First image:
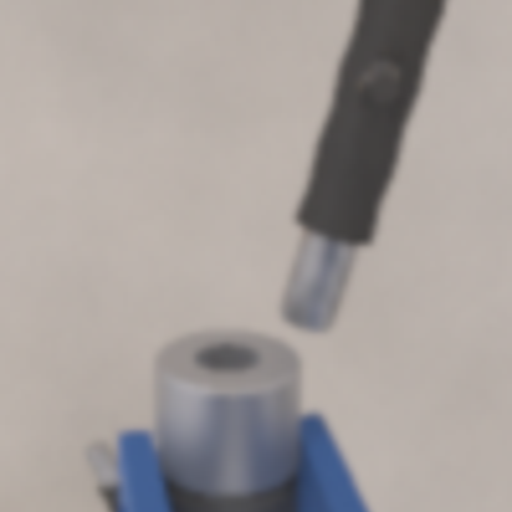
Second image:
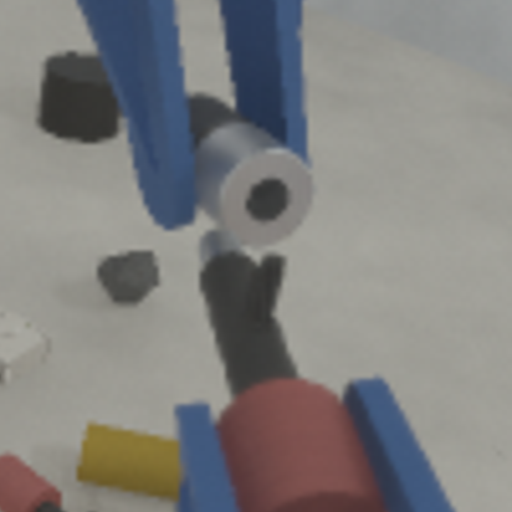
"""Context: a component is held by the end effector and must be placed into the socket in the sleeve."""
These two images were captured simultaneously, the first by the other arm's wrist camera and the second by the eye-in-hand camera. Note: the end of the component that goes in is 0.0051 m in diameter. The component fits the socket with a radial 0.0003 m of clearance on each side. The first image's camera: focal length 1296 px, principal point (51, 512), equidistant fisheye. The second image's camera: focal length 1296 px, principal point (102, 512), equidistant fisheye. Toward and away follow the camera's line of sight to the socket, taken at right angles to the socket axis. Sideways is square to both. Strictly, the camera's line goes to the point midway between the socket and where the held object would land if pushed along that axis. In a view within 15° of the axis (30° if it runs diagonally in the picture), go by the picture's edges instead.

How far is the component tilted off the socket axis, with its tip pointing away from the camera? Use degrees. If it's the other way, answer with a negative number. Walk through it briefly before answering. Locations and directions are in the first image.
If it were straight, the component would be seen about 67° from end-on
It's seen about 71° from end-on
Its rear end leans 71 - 67 = 4° away from the camera, so its tip points towards the camera
Final answer: -4
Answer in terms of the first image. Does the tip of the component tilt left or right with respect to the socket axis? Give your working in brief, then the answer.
Tip at (304, 321)
20 mm back along its center line: (371, 105)
If it were straight, that would be at (308, 97)
The difference has a component of 64.3 px right
At about 12.15 px/mm, that's 64.3 / 12.15 = 5.3 mm
Its rear end leans asin(5.3 / 20) = 15° that way, so its tip points left
Final answer: Left
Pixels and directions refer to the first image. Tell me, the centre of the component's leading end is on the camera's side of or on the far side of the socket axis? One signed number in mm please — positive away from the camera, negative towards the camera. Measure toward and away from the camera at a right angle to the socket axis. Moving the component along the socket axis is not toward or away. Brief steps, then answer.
The first image: tip at (304, 321), socket at (227, 357)
The second image: tip at (218, 245), socket at (268, 200)
Let g be the gap along the axis, d the offset away from the first image's camera, and s the offset to the right in the first image
s ≈ 6.6 mm
In the first image it looks 3.2 mm out along the axis: 0.91 g + 0.42 d - 0.01 s = 3.2
In the second image it looks 7.8 mm across the axis (down is positive): 0.79 d + 0.61 s = 7.8
Solving: g = 1.4 mm, d = 4.8 mm
Final answer: 4.8
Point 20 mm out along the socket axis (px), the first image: (226, 128)
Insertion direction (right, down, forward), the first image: [0.06, 0.85, 0.52]
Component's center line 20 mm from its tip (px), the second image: (247, 331)
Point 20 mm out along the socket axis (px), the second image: (351, 270)
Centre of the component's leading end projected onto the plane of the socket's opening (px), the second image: (213, 240)
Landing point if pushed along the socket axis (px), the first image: (304, 336)
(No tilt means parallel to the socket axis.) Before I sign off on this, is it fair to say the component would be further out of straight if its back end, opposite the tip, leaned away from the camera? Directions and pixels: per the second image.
No
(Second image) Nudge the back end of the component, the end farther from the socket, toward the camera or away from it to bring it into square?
Away from it
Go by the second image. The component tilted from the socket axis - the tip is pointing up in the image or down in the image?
Up
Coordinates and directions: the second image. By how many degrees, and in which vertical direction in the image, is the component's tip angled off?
12° up
